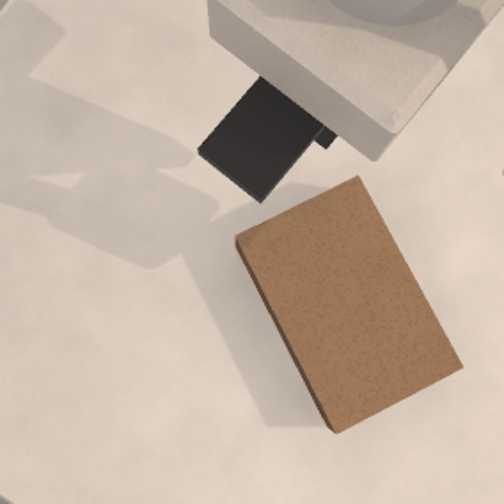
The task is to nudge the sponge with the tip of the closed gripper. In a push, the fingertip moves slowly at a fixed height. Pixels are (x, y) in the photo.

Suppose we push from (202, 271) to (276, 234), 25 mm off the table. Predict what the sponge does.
It slides, and turns clockwise by about 20° (seen from above).

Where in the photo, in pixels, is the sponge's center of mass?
(342, 303)
